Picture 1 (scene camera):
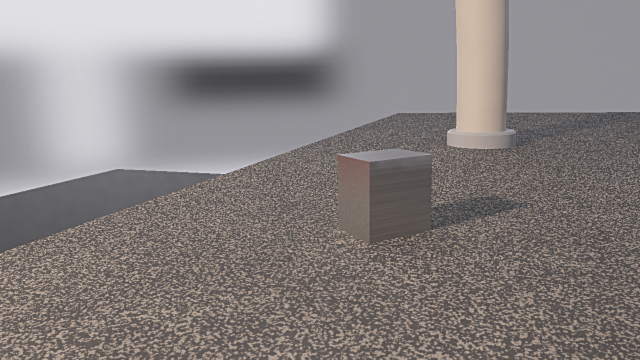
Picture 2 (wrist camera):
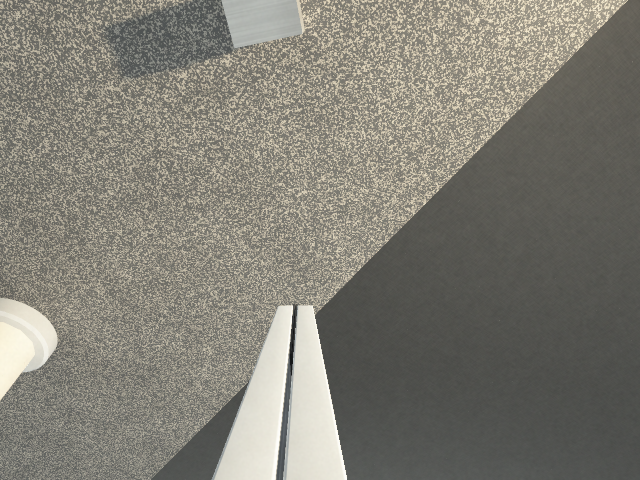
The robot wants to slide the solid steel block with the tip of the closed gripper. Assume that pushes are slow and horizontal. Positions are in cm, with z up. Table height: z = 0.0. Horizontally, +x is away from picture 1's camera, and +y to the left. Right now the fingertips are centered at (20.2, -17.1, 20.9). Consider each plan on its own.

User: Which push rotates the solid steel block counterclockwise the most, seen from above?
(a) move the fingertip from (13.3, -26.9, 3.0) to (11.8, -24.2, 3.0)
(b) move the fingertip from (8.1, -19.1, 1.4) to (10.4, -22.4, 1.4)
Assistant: (b)

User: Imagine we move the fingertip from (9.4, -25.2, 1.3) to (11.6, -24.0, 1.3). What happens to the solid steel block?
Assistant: It slides, and turns counterclockwise by about 20° (seen from above).

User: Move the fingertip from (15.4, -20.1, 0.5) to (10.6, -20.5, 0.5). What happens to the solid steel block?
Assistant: It slides, and turns counterclockwise by about 50° (seen from above).

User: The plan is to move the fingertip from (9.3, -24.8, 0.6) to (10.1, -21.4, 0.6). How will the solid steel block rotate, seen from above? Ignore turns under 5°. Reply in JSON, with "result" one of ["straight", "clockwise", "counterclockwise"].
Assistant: {"result": "clockwise"}

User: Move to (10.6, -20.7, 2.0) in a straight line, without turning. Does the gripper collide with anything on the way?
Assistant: Yes.

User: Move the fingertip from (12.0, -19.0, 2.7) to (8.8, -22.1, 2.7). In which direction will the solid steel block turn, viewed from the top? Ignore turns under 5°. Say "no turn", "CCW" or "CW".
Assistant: CCW
